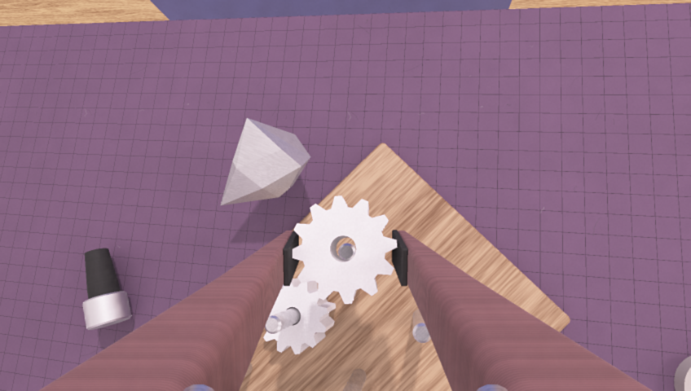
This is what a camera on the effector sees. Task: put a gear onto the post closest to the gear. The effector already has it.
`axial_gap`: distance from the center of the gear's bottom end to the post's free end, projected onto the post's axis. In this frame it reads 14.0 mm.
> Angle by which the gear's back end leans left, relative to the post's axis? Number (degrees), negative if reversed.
-5
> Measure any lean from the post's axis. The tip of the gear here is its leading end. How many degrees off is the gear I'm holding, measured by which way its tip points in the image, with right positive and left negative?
-5°
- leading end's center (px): (347, 248)
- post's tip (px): (346, 252)
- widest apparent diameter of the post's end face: 13 px
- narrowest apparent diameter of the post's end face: 13 px
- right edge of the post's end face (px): (353, 252)
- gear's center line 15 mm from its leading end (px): (344, 248)
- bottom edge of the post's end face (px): (346, 258)
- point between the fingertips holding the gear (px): (345, 245)
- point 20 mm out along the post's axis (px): (338, 250)
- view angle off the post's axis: 10°
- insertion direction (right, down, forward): [0.17, 0.17, 0.97]
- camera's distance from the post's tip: 17.8 cm
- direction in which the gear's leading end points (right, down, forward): [0.07, 0.14, 0.99]
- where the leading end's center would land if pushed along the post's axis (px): (352, 250)
